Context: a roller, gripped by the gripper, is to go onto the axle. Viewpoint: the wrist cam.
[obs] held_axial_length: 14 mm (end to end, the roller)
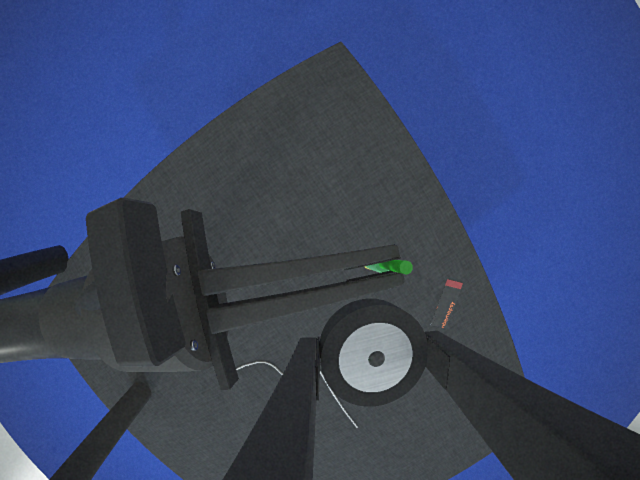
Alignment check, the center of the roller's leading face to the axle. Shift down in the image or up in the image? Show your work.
Leading end at (367, 345), axle at (406, 267)
Gap along the axis ≈ 6.1 mm
Pushed straight on, it lands at (365, 340)
Its miss has a component of 72.2 px down in the image
Scale that way ≈ 2.62 px/mm
Offset = 72.2 / 2.62 = 27.6 mm
Final answer: up

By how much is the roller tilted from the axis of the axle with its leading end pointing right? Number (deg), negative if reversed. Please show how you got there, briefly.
Leading end at (367, 345)
10 mm back along its center line: (373, 354)
If it were straight, that would be at (372, 354)
The difference has a component of 1.7 px right
At about 3.04 px/mm, that's 1.7 / 3.04 = 0.6 mm
Its tail end leans asin(0.6 / 10) = 3° that way, so its leading end points left
Final answer: -3

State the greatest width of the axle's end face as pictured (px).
14 px

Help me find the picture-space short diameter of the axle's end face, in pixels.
13 px

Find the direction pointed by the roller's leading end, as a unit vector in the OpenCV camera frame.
[-0.05, 0.03, 1.00]

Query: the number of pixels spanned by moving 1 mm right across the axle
2.5
